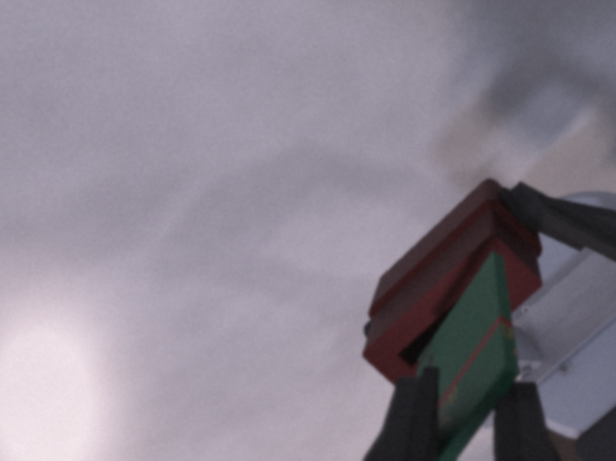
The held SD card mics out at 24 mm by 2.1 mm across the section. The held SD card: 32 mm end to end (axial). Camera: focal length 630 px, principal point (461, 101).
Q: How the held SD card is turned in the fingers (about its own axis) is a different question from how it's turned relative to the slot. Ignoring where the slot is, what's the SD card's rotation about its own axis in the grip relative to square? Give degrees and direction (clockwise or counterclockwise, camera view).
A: 31° clockwise
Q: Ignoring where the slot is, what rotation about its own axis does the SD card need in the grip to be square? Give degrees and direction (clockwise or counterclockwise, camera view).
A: 31° counterclockwise
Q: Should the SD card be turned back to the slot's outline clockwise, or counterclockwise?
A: clockwise
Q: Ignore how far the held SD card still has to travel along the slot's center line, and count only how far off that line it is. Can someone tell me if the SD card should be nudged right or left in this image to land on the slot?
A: It should be nudged left.
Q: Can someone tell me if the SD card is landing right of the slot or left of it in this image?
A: It's landing right of it.
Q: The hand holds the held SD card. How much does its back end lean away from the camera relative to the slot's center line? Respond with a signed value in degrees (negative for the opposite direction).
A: 1
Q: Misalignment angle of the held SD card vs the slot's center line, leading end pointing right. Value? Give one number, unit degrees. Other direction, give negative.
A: -2
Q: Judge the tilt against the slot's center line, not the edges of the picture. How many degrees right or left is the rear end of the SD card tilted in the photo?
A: 2° right.
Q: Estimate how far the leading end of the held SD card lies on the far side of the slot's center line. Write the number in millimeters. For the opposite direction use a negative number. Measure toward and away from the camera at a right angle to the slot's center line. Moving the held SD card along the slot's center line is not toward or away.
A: -8.6
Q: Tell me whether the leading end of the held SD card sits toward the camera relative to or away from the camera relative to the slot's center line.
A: toward
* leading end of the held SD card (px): (460, 308)
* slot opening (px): (450, 319)
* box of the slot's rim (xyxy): [397, 270, 505, 368]
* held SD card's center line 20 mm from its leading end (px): (459, 382)
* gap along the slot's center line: 11.2 mm
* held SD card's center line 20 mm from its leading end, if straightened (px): (455, 379)
